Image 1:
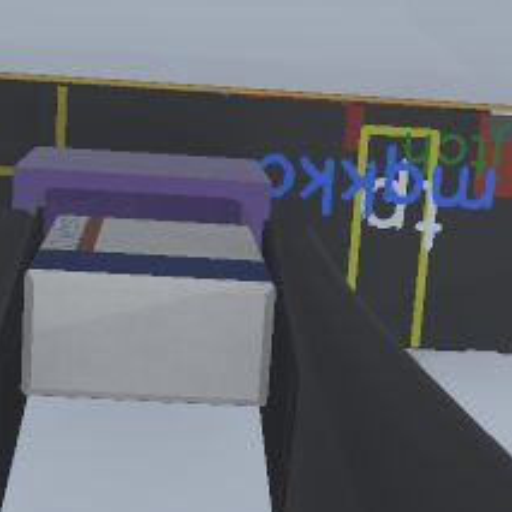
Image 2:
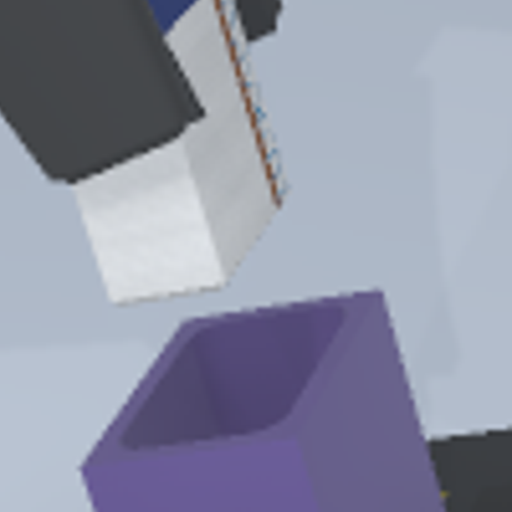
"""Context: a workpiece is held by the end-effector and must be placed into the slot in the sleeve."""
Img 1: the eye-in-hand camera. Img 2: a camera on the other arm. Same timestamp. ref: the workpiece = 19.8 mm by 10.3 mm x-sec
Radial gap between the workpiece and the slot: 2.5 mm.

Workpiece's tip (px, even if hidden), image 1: [151, 268]
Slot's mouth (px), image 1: [139, 259]
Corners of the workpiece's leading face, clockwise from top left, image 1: [63, 220], [243, 230], [237, 315], [59, 306]
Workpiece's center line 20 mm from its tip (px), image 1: [149, 310]
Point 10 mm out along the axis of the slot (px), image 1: [137, 276]
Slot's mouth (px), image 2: [236, 374]
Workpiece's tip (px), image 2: [205, 252]
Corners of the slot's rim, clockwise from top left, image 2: [197, 326], [355, 301], [280, 429], [108, 453]
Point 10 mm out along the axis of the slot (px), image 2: [202, 268]
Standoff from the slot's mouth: 11.8 mm
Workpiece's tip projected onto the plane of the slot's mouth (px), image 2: [245, 380]
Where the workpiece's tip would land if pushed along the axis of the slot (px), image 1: [152, 249]

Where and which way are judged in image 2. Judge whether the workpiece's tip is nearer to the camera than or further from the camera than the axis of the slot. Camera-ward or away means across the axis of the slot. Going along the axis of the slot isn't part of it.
Nearer

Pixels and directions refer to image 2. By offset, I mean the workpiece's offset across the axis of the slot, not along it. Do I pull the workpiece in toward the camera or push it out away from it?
Push it out away from the camera, 1.9 mm.

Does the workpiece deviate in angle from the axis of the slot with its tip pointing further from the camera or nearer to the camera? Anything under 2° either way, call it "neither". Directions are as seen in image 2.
neither

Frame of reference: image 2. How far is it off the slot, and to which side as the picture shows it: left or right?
0.6 mm to the right

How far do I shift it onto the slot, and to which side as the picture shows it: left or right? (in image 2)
0.6 mm to the left

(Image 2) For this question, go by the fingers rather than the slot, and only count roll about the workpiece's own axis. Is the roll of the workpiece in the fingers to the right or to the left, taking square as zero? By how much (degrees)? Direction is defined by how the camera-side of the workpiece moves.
0°
